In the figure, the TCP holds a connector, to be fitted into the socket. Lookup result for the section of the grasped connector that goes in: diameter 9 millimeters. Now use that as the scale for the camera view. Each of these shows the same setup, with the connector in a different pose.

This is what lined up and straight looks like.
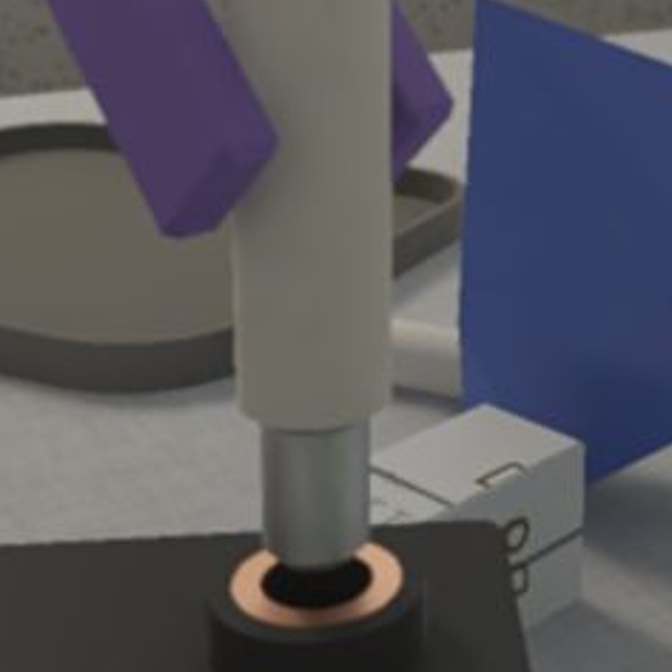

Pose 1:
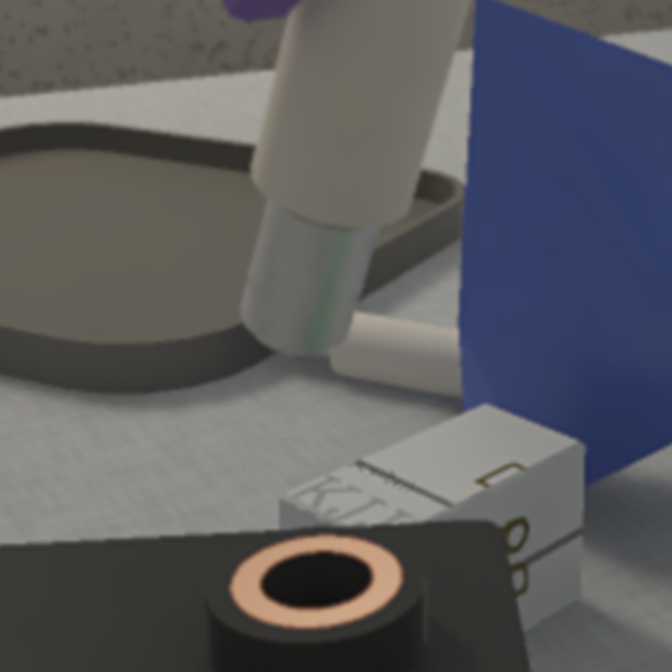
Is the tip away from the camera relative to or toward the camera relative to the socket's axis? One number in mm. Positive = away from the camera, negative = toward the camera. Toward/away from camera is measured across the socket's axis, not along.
-0.2
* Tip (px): [291, 332]
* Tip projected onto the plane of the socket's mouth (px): [296, 582]
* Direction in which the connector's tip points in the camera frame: [-0.29, 0.89, 0.36]

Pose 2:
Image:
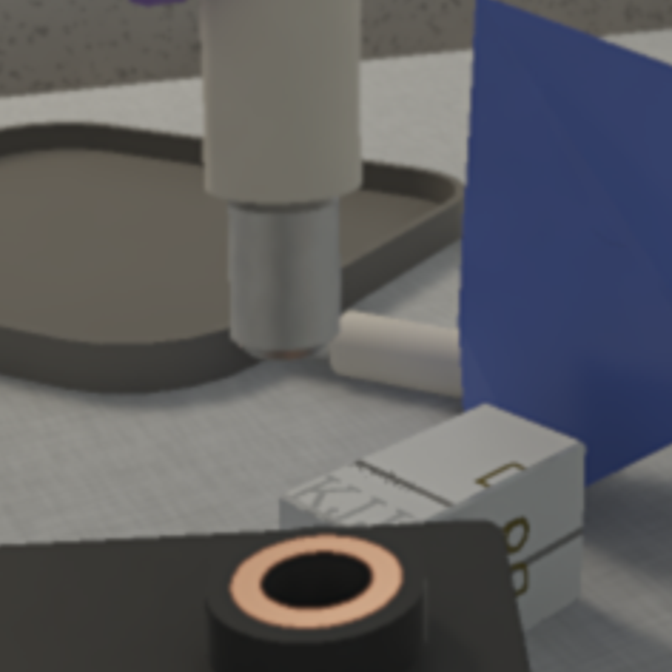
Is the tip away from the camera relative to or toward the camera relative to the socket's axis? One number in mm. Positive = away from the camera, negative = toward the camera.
2.9
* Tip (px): [286, 347]
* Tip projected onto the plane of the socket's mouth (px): [290, 563]
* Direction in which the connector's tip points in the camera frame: [-0.02, 0.99, 0.16]

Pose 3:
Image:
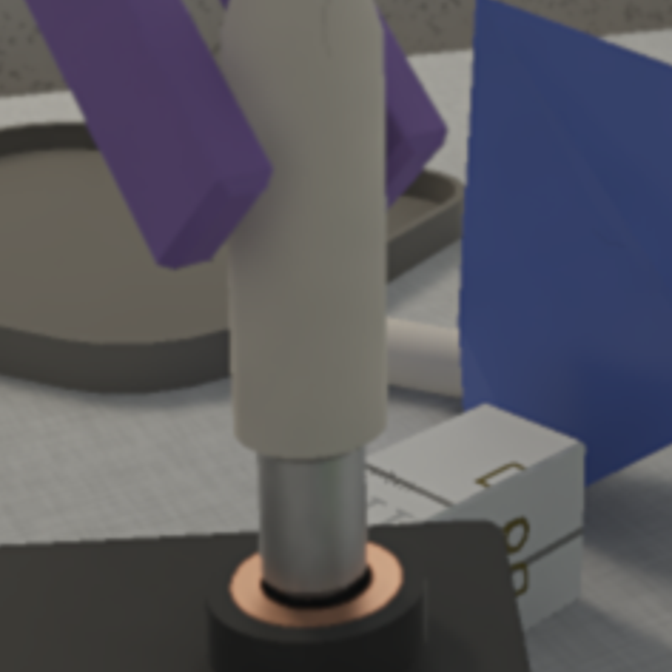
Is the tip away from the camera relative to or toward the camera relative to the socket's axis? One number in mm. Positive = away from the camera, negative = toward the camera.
-0.1
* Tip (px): [314, 578]
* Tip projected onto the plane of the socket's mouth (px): [314, 580]
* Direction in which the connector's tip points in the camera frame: [-0.02, 0.98, 0.20]
